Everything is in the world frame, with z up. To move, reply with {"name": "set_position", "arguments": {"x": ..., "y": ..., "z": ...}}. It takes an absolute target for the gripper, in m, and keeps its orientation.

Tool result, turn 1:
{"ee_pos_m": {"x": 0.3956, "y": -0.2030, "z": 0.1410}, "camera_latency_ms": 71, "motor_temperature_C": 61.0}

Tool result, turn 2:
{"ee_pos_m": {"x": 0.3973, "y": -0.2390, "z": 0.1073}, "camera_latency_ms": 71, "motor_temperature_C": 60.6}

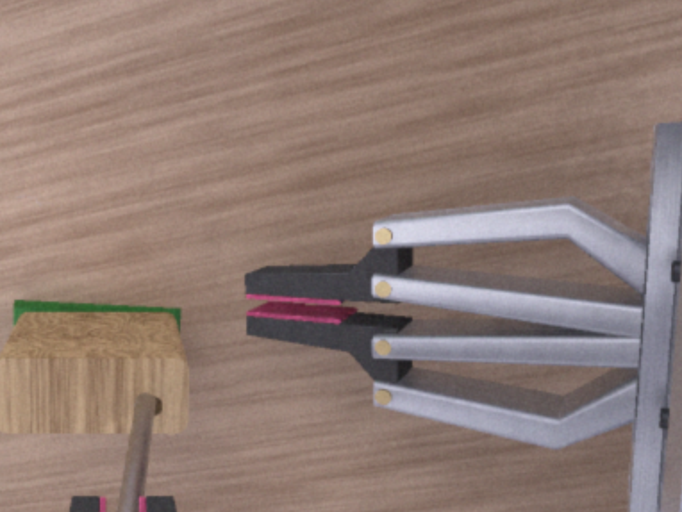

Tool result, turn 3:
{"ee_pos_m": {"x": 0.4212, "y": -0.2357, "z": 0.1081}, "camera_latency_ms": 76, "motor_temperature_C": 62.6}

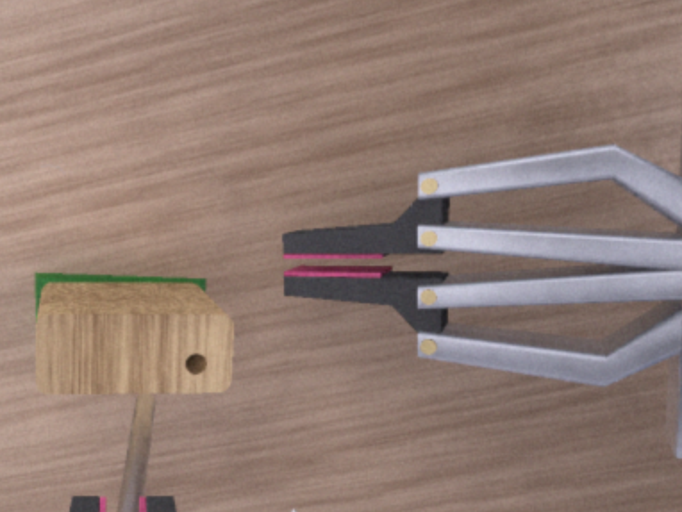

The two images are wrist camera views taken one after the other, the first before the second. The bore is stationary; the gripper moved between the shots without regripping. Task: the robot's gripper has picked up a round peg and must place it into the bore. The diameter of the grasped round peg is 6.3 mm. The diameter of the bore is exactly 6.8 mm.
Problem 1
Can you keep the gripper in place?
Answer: {"name": "set_position", "arguments": {"x": 0.4212, "y": -0.2357, "z": 0.1081}}
